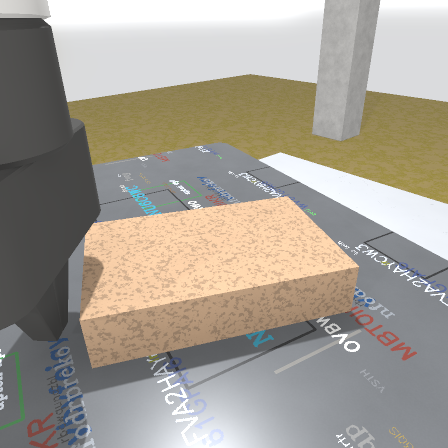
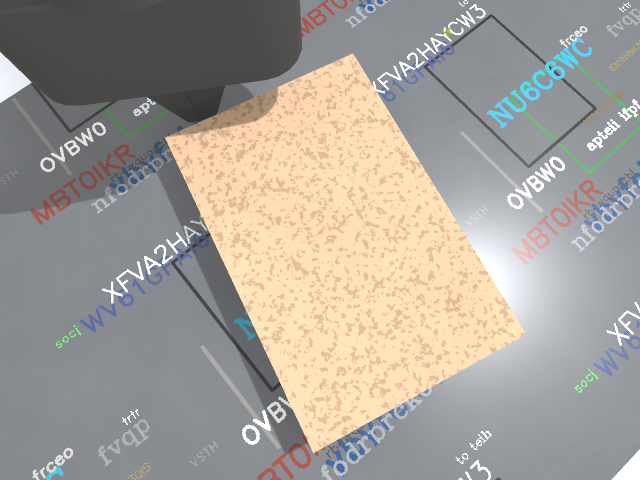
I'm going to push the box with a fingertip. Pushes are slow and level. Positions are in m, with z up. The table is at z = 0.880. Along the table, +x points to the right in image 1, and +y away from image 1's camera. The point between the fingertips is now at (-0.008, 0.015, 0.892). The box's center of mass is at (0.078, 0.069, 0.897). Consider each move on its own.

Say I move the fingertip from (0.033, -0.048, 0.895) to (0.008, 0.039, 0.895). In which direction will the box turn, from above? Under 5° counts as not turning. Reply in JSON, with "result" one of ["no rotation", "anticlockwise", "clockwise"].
{"result": "clockwise"}

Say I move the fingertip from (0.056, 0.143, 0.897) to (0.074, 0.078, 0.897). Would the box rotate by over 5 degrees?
No

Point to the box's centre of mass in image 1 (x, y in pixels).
(209, 264)

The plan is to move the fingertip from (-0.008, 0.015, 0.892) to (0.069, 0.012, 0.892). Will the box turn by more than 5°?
Yes

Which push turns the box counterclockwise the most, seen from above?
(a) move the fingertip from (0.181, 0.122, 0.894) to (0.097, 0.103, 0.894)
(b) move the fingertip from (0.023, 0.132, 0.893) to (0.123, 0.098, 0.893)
(a)

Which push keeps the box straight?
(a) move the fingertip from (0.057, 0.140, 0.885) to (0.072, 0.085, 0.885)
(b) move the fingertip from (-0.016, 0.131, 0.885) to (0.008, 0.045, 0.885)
(a)

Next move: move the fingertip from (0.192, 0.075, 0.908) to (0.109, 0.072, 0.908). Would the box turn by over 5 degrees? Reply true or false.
false
